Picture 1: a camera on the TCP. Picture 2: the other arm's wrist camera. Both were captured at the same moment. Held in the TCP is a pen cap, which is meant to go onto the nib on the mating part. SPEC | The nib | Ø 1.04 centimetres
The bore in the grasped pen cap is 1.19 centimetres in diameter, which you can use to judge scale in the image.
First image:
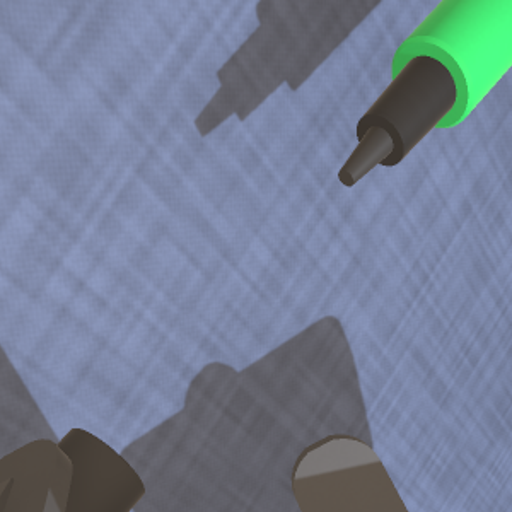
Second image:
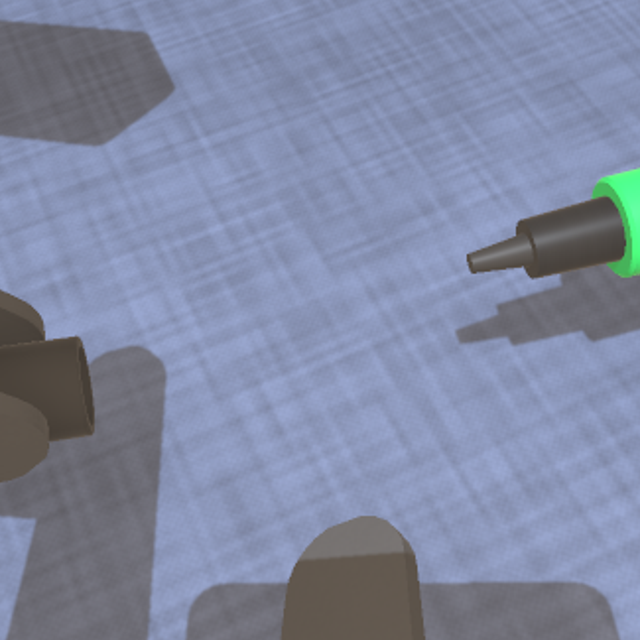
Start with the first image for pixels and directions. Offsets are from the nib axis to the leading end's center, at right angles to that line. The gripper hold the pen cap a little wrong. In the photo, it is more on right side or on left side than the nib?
Right side
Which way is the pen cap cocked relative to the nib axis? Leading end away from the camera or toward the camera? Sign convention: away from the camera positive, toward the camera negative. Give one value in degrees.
7
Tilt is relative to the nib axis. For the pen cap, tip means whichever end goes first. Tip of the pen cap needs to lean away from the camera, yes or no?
No
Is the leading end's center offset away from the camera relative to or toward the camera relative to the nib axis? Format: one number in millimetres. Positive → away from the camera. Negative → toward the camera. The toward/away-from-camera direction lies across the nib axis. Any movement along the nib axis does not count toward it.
3.0
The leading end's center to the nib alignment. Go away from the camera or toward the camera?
Toward
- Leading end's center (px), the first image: (108, 461)
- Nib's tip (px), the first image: (345, 178)
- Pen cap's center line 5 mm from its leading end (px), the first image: (86, 485)
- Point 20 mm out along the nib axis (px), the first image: (268, 263)
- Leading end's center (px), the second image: (86, 385)
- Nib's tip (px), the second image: (470, 263)
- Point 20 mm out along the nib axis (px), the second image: (343, 295)
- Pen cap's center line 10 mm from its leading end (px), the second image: (15, 395)
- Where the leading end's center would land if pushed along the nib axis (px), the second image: (476, 286)
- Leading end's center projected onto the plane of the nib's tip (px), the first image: (347, 196)
